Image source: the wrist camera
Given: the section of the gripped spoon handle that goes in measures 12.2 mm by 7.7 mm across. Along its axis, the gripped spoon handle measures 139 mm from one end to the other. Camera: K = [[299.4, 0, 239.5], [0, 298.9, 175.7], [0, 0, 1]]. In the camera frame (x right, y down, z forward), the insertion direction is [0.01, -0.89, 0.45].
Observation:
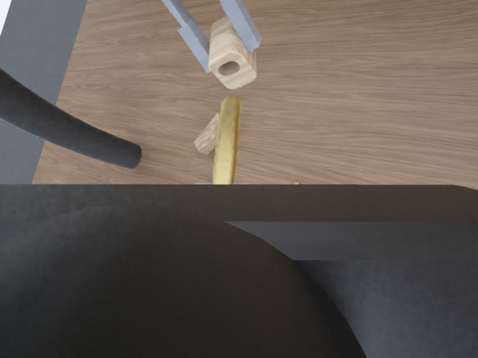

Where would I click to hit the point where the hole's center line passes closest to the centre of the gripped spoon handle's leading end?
[228, 100]
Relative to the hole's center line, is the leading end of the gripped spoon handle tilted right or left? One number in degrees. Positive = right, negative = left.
4
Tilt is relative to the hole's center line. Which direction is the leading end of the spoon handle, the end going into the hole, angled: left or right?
right
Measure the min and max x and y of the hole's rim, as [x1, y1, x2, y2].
[218, 61, 240, 76]
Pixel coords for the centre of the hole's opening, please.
[229, 69]
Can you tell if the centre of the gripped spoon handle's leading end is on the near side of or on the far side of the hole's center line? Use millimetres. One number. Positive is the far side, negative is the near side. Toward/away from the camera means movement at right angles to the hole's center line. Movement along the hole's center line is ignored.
-2
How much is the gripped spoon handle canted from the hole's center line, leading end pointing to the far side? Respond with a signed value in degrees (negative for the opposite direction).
1
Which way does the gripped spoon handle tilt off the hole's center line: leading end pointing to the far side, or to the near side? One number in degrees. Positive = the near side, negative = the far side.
-1
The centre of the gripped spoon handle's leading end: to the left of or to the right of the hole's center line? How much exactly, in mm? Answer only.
2 mm right
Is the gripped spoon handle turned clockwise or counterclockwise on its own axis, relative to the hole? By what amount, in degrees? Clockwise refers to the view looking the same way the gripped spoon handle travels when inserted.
24 deg clockwise
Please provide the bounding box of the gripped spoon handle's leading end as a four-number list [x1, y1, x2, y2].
[225, 96, 237, 101]
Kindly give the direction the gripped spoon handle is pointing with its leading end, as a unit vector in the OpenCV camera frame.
[0.07, -0.88, 0.47]
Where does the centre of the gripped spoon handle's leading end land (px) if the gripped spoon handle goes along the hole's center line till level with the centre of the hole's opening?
[232, 67]
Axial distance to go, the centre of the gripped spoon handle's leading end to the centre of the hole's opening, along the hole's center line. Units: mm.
26 mm
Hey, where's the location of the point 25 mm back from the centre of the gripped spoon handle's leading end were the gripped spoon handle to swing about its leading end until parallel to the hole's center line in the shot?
[231, 133]
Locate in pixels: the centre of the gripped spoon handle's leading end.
[231, 99]
